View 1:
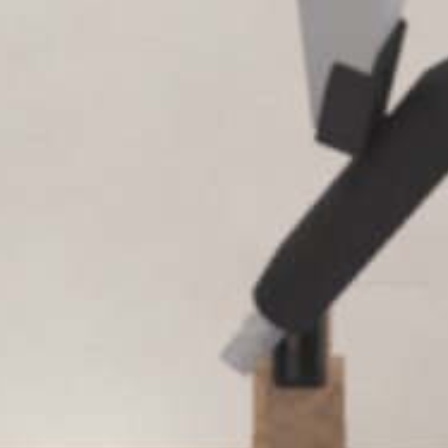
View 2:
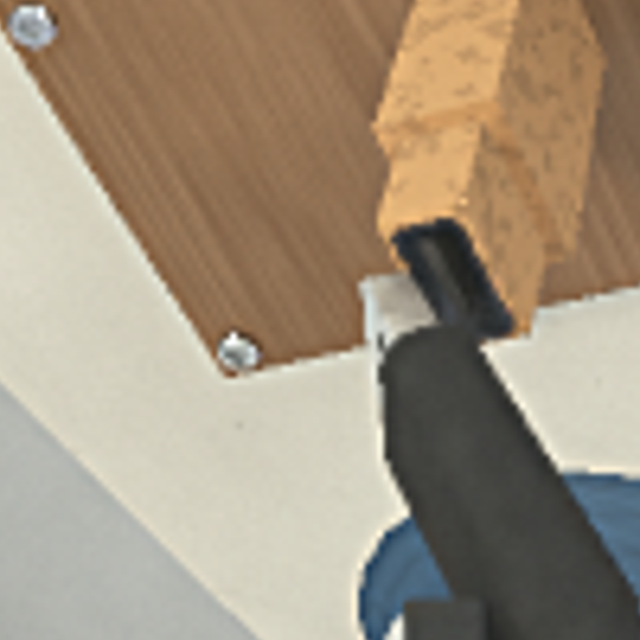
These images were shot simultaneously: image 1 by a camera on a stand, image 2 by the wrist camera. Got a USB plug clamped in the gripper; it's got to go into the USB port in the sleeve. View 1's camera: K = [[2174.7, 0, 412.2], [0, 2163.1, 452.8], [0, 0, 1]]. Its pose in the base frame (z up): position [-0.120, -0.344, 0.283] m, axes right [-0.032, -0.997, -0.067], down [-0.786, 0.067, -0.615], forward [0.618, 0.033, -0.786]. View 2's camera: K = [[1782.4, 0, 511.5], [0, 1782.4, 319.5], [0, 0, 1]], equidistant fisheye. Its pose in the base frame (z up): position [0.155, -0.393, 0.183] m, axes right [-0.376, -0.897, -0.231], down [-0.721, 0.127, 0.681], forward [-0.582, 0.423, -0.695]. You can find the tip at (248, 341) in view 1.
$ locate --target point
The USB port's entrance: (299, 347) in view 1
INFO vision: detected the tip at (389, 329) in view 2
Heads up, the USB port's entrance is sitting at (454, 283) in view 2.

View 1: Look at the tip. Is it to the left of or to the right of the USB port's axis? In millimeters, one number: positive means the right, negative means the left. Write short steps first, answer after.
Tip at (248, 341), USB port at (299, 347)
Gap along the axis ≈ 2.8 mm
Pushed straight in, it lands at (248, 355)
Its miss has a component of 51.3 px to the left
Scale that way ≈ 7.7 px/mm
Offset = 51.3 / 7.7 = 6.7 mm
Final answer: -6.7

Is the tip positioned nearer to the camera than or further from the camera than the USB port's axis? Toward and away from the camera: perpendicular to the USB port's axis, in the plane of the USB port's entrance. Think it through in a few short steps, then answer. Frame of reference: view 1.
View 1: tip at (248, 341), USB port at (299, 347)
View 2: tip at (389, 329), USB port at (454, 283)
Let g be the gap along the axis, d the offset away from view 1's camera, and s the offset to the right in view 1
s ≈ -6.7 mm
In view 1 it looks 0.8 mm out along the axis: 0.66 g + 0.75 d + 0.01 s = 0.8
In view 2 it looks 5.5 mm out along the axis: 0.66 g - 0.62 d - 0.42 s = 5.5
Solving: g = 2.8 mm, d = -1.3 mm
Final answer: Nearer

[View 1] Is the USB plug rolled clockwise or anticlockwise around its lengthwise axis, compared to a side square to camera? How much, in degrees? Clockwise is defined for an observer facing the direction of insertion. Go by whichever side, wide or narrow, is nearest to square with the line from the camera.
Anticlockwise, 7 deg

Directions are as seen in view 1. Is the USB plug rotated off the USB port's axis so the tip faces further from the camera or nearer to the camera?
Further

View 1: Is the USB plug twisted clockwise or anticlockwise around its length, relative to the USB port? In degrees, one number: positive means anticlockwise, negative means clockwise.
-22

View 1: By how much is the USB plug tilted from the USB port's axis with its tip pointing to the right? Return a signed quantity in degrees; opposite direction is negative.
-29
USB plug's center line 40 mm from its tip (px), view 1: (409, 153)
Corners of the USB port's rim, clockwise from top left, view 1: (279, 311), (319, 311), (320, 384), (279, 384)
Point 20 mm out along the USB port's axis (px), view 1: (300, 241)
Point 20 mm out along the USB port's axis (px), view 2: (417, 441)
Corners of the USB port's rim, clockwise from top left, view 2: (399, 236), (452, 223), (507, 328), (455, 339)
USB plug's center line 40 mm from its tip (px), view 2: (546, 608)
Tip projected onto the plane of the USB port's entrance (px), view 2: (394, 309)

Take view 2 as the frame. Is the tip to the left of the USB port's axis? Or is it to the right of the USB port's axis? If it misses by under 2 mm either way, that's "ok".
Left

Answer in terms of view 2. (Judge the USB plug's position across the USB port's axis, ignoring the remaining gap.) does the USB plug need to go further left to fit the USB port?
no
